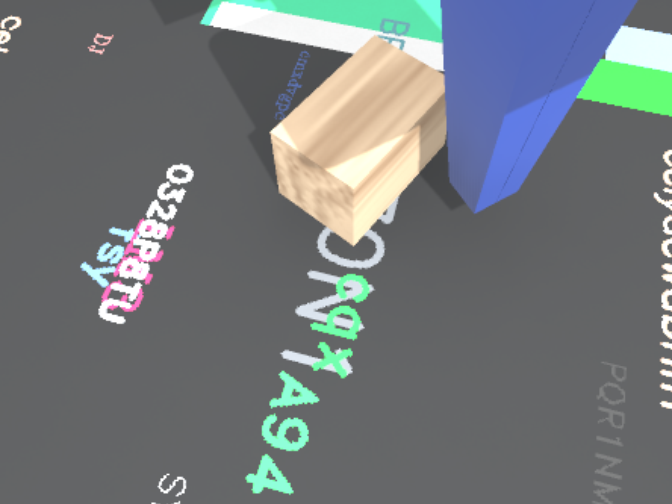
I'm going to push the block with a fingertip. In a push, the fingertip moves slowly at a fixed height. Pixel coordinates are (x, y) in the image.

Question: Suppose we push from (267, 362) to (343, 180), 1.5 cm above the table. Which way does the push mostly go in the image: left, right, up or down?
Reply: up

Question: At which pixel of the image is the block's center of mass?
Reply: (364, 138)

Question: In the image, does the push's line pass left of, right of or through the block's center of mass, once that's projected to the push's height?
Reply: Through it

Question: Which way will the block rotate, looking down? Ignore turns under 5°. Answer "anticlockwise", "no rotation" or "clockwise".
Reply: no rotation
